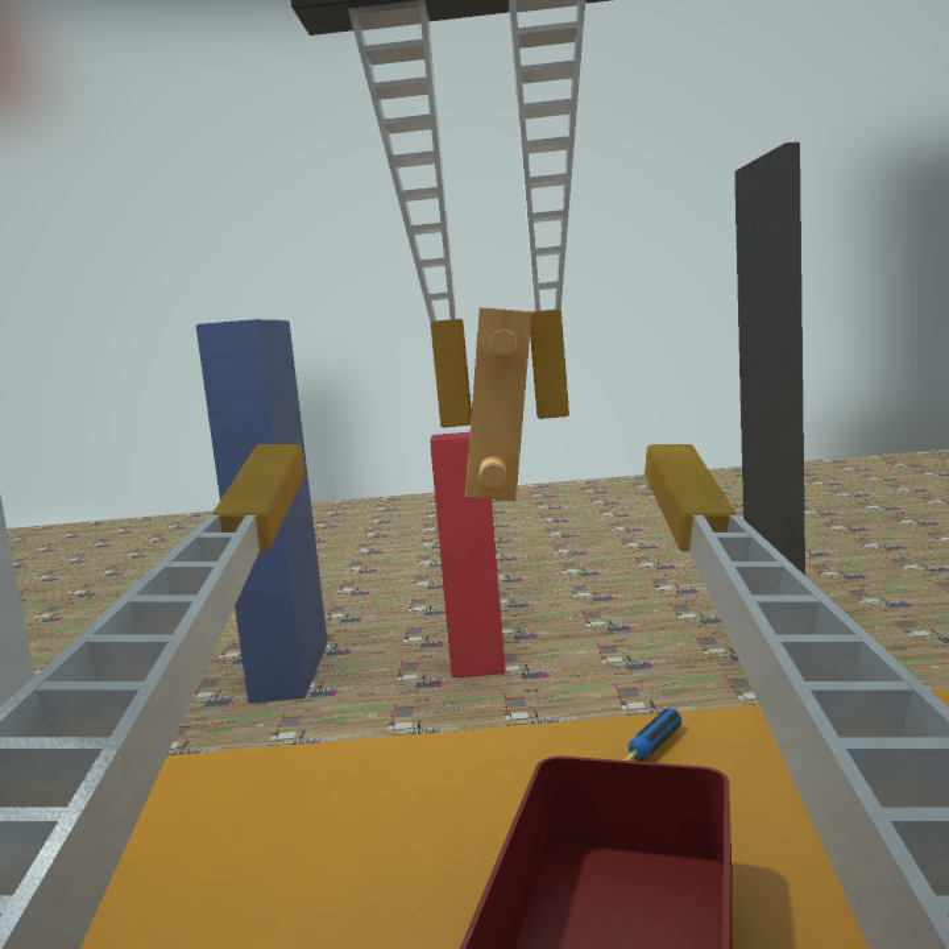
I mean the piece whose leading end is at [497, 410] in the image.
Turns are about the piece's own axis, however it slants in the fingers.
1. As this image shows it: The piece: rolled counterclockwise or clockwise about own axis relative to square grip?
clockwise
